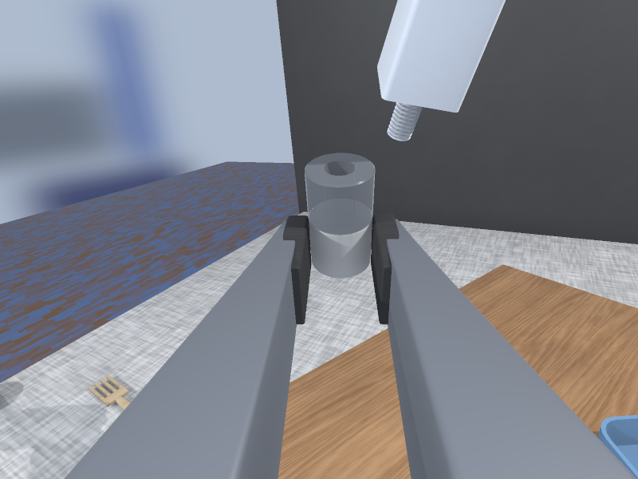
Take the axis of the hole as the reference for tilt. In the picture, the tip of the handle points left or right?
left
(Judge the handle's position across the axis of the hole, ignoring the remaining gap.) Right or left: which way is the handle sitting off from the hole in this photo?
right
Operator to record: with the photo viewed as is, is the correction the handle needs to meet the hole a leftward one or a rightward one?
Leftward
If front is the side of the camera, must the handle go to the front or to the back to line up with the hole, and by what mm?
To the front, 18.4 mm.
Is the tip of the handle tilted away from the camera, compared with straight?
Yes
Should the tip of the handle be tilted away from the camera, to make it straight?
No
